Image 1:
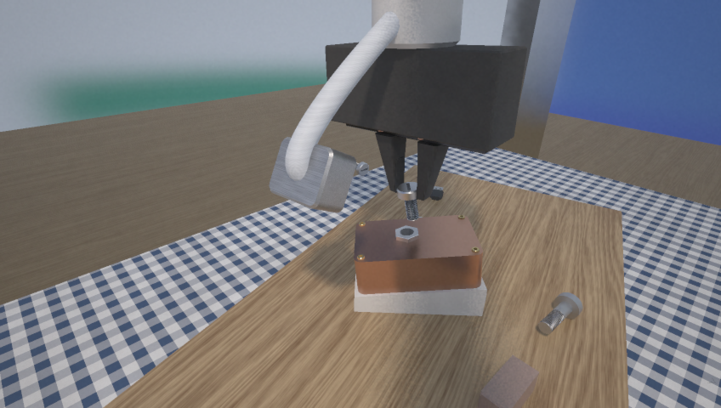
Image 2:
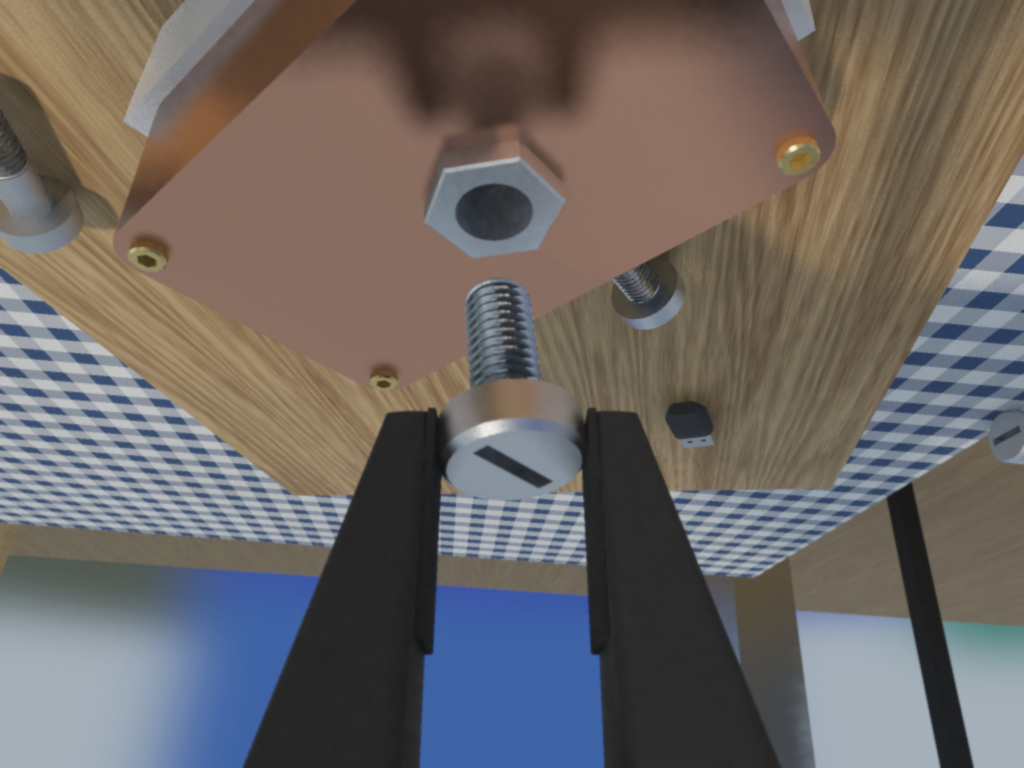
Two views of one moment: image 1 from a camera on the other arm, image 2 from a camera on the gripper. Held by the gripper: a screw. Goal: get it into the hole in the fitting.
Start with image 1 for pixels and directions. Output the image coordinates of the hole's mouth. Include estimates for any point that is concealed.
[406, 231]

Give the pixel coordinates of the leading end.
[413, 218]

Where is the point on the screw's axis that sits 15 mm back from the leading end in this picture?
[410, 202]

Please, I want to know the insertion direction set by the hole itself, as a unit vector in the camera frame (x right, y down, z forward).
[0.10, 0.89, 0.44]

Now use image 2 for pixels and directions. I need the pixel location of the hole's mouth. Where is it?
[494, 213]

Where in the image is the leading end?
[497, 299]

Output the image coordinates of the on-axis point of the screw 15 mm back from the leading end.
[505, 379]

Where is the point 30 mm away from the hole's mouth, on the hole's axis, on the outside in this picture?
[500, 390]

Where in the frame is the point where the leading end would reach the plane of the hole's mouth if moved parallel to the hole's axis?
[495, 258]

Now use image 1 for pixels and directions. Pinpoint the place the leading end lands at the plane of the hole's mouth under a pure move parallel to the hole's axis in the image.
[413, 226]

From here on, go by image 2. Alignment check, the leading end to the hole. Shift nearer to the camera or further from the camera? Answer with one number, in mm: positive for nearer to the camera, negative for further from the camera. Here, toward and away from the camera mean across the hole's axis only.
9.5

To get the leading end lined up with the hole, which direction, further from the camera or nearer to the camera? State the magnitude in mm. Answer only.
9.5 mm nearer

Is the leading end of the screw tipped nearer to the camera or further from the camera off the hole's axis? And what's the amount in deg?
5° further

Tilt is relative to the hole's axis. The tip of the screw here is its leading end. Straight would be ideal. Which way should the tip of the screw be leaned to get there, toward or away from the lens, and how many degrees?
Toward the lens, 5°

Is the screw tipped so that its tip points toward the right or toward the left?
Its tip points toward the left.

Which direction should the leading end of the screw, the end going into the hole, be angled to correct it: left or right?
right

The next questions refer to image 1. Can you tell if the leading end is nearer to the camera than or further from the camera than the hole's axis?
Further
